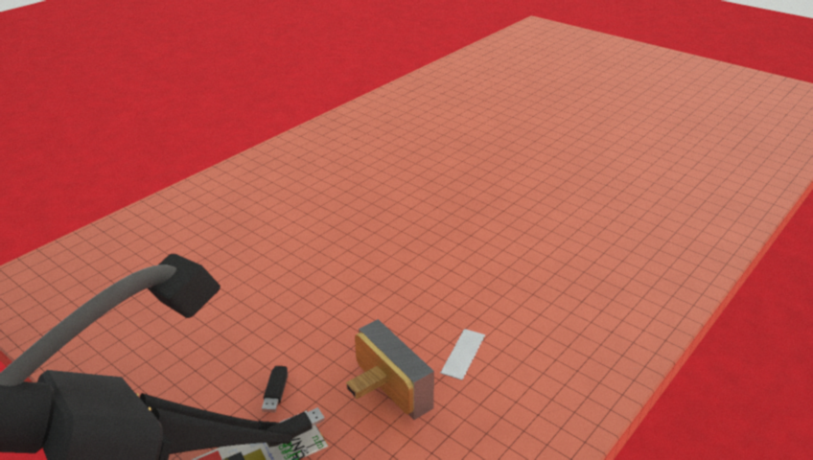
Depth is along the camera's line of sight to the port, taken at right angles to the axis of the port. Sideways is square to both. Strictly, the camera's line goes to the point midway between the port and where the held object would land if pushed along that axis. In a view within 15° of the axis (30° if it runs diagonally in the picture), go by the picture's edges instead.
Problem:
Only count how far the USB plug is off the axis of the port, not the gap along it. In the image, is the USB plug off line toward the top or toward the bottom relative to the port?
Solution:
Toward the bottom
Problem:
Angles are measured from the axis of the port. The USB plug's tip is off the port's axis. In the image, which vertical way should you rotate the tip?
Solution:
Up
